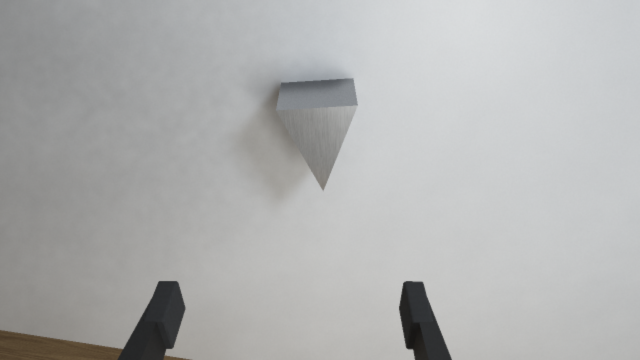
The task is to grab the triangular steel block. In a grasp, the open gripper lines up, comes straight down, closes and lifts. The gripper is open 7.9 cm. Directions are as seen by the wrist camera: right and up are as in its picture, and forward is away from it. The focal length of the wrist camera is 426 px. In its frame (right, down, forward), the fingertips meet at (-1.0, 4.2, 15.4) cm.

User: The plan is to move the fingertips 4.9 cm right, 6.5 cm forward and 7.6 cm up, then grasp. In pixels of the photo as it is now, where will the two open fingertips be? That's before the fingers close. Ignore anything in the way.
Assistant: (318, 113) and (471, 113)

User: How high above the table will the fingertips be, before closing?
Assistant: 1.4 cm

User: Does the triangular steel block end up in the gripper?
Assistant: No.
